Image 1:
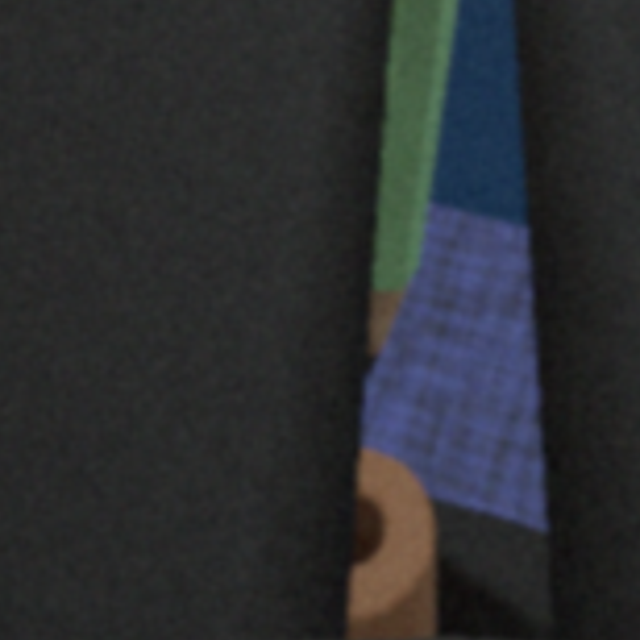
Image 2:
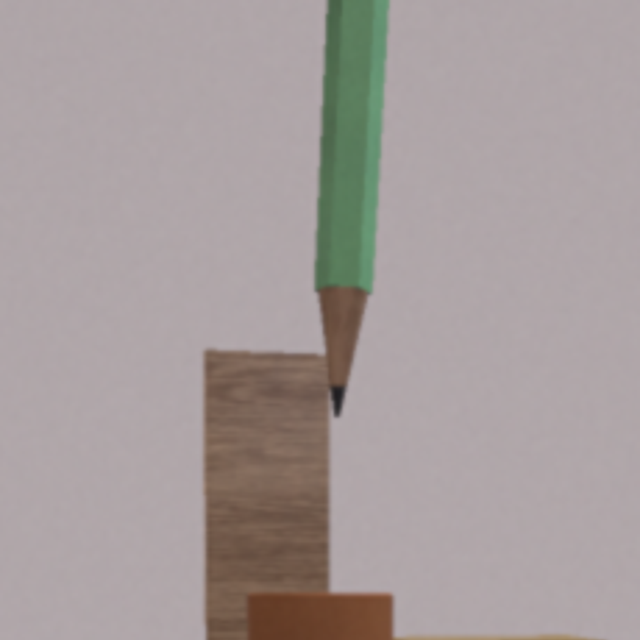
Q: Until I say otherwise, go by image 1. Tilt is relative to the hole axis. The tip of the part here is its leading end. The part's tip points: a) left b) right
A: a

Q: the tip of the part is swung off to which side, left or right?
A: left

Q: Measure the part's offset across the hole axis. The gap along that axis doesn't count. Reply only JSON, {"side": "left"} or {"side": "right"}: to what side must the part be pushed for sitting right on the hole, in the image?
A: {"side": "left"}

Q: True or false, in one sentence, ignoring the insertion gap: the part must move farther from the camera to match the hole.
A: False, it must not move farther from the camera.

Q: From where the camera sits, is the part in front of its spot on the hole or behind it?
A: behind
